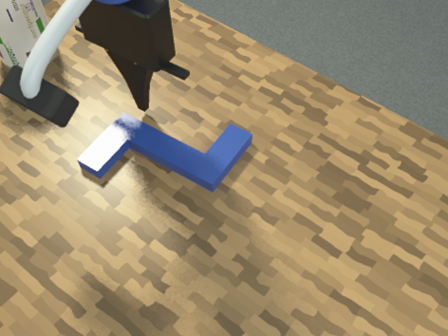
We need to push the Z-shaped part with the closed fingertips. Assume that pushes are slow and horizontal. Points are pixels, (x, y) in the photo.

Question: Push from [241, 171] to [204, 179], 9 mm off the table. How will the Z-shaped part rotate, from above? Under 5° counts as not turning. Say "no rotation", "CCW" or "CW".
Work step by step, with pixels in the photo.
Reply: In the photo, it goes mostly left.
The center of mass is at [166, 150].
The push's line passes below the center of mass.
Pushing left, below the center of mass, turns it clockwise.
Answer: CW
